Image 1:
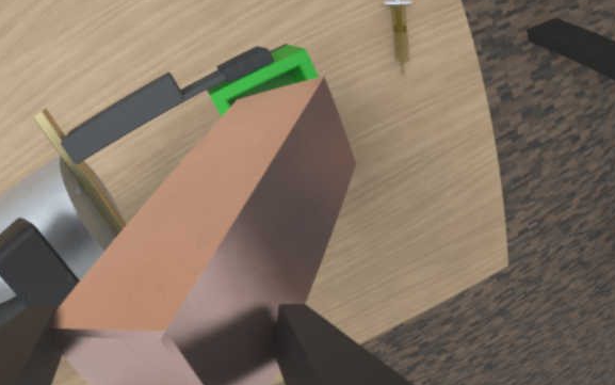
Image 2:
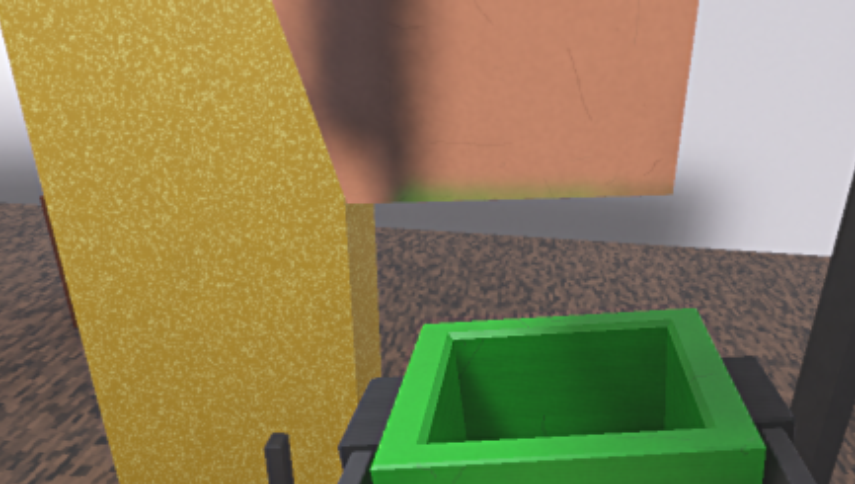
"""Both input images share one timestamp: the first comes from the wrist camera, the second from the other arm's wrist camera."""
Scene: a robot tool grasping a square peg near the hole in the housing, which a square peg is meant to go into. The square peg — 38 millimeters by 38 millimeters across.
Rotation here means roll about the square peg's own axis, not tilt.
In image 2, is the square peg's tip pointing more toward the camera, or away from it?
away

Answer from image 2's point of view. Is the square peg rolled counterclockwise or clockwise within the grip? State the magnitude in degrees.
counterclockwise, 32°

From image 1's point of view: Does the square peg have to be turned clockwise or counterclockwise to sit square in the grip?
clockwise
